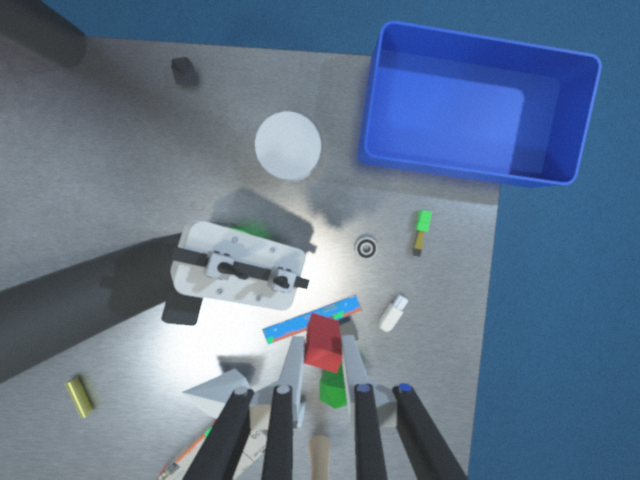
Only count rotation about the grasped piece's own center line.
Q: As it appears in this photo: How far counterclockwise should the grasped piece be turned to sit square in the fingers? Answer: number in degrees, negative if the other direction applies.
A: 18.8
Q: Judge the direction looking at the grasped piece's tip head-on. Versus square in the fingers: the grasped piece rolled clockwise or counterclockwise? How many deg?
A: 18.8° counterclockwise
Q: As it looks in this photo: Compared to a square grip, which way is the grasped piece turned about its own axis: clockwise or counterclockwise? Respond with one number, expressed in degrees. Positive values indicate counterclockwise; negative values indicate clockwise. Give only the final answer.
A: -18.8
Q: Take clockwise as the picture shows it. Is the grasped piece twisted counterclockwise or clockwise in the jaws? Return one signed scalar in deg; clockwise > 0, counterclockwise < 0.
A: 18.8
